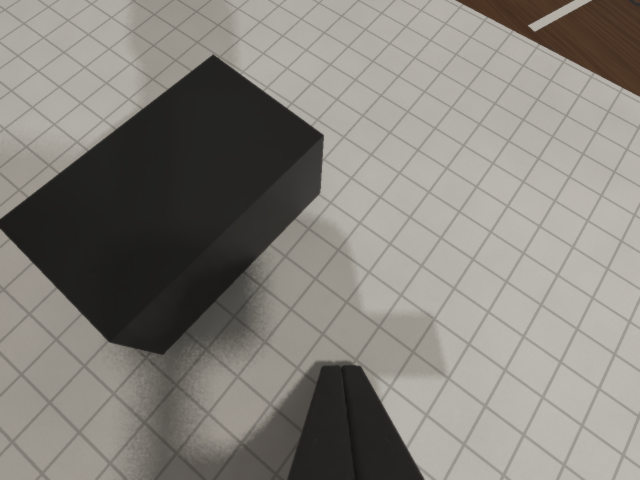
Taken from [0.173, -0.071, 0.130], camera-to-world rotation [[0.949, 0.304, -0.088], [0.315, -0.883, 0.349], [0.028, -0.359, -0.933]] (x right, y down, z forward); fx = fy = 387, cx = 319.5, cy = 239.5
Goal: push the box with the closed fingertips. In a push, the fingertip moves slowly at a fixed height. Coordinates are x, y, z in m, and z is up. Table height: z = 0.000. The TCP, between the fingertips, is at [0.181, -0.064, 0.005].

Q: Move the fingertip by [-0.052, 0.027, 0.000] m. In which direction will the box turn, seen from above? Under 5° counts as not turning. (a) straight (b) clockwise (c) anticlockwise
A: a

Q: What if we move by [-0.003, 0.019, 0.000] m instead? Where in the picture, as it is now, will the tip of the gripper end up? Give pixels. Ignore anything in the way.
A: [350, 313]
